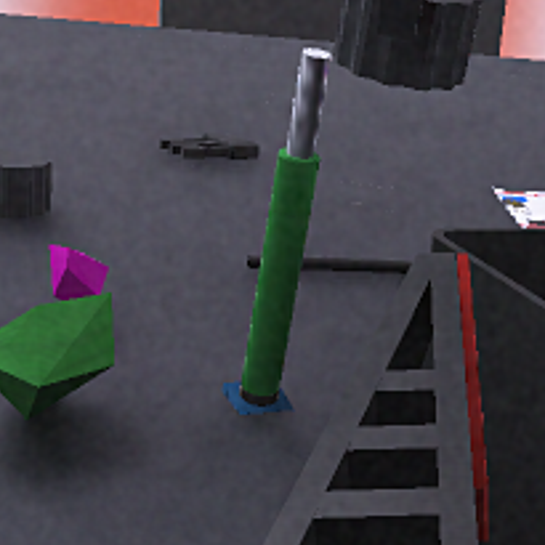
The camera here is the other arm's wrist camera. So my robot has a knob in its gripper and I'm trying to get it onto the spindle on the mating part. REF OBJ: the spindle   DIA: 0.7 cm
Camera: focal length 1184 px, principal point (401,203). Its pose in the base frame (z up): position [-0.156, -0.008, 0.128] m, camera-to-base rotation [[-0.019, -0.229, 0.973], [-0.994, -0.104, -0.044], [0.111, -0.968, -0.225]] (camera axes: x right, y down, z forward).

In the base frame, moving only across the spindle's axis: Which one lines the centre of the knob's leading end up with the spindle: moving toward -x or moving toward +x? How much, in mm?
Can't tell exactly from this view: somewhere between 4.0 mm -x and 7.0 mm +x. A closer look or another angle would help.
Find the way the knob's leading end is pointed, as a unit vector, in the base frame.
[0.16, 0.08, -0.98]
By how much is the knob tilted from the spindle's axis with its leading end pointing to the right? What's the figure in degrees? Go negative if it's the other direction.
0
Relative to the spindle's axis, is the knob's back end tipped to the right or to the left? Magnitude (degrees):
0°
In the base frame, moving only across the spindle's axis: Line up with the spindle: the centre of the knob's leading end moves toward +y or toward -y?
+y
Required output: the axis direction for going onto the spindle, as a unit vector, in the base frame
[0.16, 0.08, -0.98]
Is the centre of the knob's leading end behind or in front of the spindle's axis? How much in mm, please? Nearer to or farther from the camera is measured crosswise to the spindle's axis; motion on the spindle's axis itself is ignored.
Unclear from this view: probably between 6.0 mm in front and 4.0 mm behind. I'd look again from closer, or from another side.
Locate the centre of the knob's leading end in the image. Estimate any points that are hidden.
(398,68)
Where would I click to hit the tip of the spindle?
(316,53)
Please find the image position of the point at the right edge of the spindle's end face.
(331,55)
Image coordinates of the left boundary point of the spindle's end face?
(302,50)
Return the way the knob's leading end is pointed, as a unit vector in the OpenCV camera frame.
[-0.19, 0.91, 0.38]
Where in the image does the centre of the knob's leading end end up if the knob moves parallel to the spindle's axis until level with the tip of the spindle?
(397,71)
